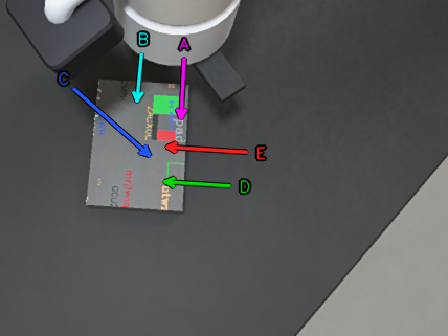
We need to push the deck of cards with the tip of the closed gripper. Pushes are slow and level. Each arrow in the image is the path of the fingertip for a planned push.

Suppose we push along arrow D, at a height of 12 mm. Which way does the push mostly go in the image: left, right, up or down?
left

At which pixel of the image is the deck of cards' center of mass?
(139, 146)

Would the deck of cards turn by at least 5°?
Yes.
